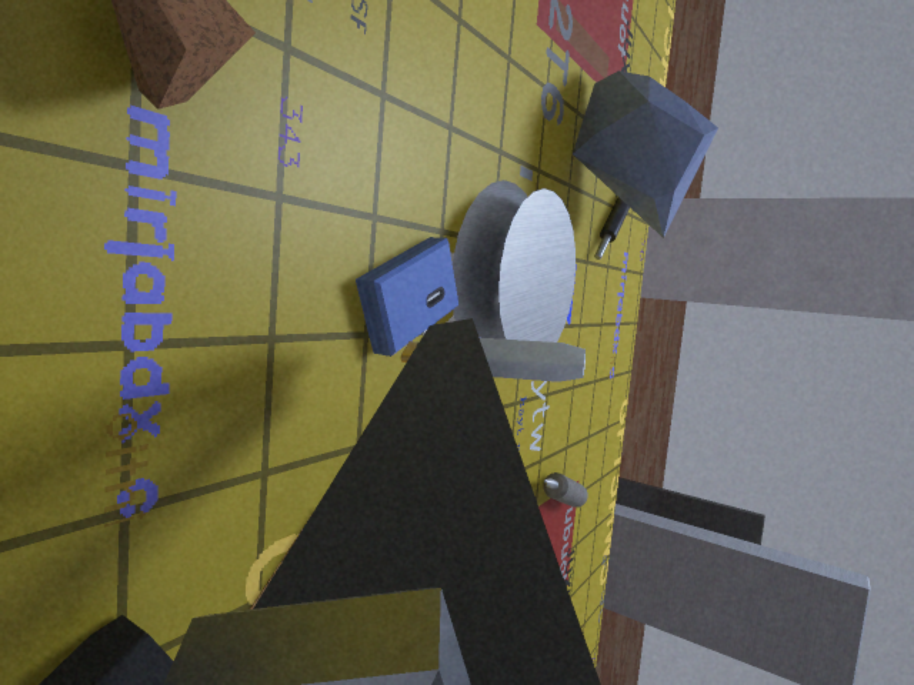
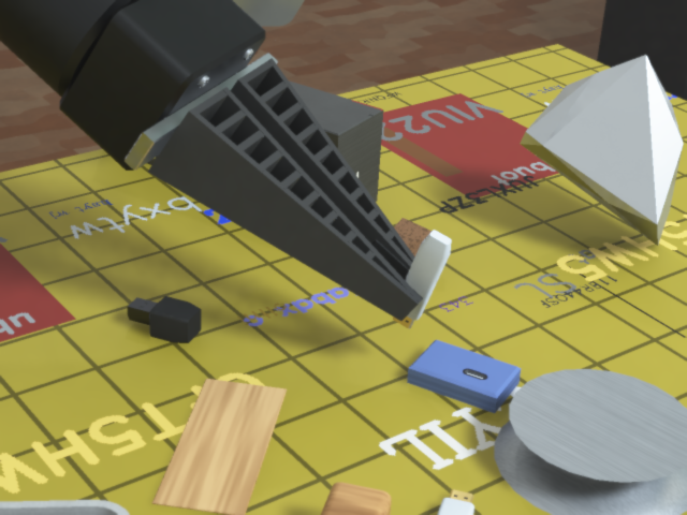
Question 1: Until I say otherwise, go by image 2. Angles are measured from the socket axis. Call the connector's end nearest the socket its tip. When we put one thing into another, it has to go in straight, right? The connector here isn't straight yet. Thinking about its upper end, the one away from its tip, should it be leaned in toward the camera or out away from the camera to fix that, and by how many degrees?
Out away from the camera, 12 degrees.
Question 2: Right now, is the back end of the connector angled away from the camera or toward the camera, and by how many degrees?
Toward the camera, 12 degrees
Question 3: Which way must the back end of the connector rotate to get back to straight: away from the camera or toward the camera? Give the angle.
Away from the camera, 12°
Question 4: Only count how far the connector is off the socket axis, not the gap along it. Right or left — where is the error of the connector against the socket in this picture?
Left
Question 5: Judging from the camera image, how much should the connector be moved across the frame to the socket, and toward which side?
30.7 mm toward the right
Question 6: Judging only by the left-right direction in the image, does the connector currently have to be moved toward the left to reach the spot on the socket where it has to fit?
No
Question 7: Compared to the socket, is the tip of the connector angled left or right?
Left.
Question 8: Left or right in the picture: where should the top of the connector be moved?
Left
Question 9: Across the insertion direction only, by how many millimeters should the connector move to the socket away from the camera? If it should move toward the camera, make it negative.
-11.8 mm
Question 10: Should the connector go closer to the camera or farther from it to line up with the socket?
Closer
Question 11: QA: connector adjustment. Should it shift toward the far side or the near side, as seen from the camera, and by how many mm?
Near side, 11.8 mm
